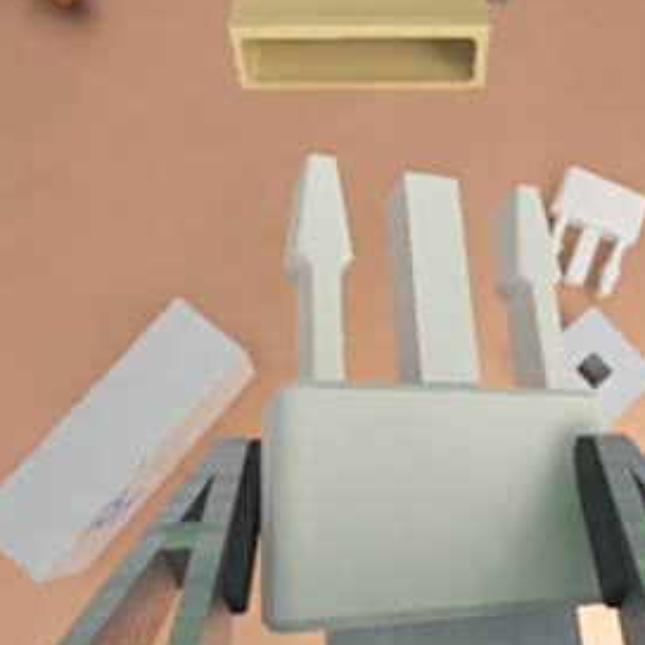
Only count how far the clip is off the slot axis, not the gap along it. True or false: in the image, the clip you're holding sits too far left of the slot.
False

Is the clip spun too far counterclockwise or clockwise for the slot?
Clockwise

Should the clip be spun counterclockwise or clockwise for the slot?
Counterclockwise

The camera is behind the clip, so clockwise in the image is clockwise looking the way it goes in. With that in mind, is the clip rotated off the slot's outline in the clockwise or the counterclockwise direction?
It's rotated off in the clockwise direction.

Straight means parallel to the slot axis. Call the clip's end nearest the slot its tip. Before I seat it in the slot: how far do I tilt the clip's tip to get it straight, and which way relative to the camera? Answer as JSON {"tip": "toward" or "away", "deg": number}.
{"tip": "away", "deg": 14}

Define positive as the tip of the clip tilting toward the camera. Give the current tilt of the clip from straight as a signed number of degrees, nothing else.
14

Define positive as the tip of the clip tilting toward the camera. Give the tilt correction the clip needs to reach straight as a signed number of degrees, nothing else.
-14

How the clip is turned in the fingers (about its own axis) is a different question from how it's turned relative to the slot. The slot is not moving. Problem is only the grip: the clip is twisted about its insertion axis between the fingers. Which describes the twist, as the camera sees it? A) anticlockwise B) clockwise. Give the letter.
B

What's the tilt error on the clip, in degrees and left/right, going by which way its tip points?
4° left

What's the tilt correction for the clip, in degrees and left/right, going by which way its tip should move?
4° right

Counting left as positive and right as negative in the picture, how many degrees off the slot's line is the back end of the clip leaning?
-4°
